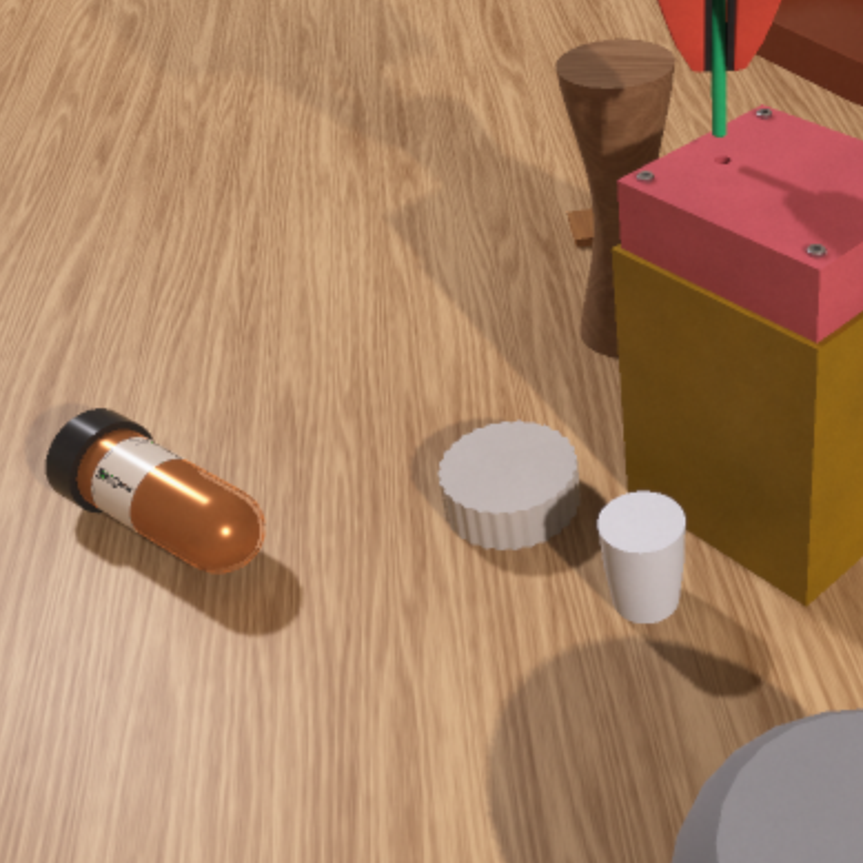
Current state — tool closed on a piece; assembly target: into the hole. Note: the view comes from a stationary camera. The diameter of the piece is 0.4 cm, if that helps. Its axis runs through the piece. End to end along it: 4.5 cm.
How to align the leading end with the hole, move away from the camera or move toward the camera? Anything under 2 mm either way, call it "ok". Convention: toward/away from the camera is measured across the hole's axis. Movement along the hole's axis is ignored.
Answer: ok
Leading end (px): (719, 135)
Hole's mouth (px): (722, 160)
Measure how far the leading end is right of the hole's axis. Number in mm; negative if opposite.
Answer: -1
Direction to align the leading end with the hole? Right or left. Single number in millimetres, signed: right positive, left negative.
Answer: 1
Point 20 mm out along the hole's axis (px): (722, 93)
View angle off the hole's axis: 62°
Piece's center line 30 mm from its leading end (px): (717, 31)
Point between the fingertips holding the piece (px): (718, 66)
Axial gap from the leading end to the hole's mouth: 8 mm
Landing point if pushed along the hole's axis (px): (719, 160)
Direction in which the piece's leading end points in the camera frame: [0.06, 0.82, 0.57]
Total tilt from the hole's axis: 0°
